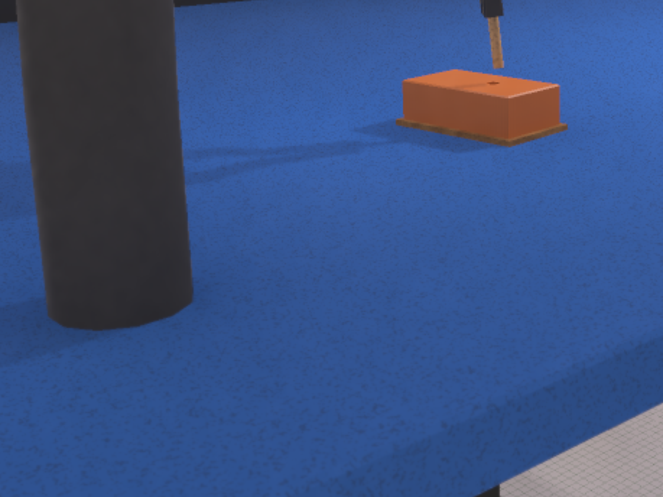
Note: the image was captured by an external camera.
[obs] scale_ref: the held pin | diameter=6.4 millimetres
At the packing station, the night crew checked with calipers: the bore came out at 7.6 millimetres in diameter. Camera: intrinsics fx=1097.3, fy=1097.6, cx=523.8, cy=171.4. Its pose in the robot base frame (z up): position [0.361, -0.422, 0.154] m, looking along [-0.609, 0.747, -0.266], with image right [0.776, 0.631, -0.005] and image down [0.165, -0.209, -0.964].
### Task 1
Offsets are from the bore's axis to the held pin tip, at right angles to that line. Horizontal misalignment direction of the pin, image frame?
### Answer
right
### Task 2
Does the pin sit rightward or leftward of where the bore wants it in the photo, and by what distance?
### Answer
Rightward, 3 mm
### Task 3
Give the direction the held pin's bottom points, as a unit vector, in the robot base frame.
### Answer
[0.10, 0.04, -0.99]
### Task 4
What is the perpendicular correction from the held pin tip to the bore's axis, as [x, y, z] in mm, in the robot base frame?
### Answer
[-2.5, -2.4, 0.0]
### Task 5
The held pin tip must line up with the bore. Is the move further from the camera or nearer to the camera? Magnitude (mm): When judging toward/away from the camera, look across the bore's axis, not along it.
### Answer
Unclear from this view: somewhere between 14 mm nearer and 6 mm further. I'd look again from closer, or from another side.
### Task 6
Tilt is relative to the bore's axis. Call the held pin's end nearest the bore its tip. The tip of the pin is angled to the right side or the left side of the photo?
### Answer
It is angled to the right side.
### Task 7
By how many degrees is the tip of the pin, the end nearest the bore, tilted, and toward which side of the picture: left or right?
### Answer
6° to the right
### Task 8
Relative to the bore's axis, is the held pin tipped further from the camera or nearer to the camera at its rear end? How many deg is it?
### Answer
Unclear from this view: probably between 4 deg nearer and 29 deg further. A closer look or another angle would help.
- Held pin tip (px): x=498, y=67
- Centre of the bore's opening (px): x=493, y=83
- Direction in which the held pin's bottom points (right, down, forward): [0.10, 0.97, 0.23]
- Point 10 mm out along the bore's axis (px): x=492, y=66
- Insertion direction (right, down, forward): [0.00, 0.96, 0.27]
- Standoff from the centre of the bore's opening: 9 mm
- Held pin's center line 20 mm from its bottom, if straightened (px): x=498, y=34
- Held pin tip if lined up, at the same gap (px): x=492, y=67
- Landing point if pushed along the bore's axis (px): x=498, y=83
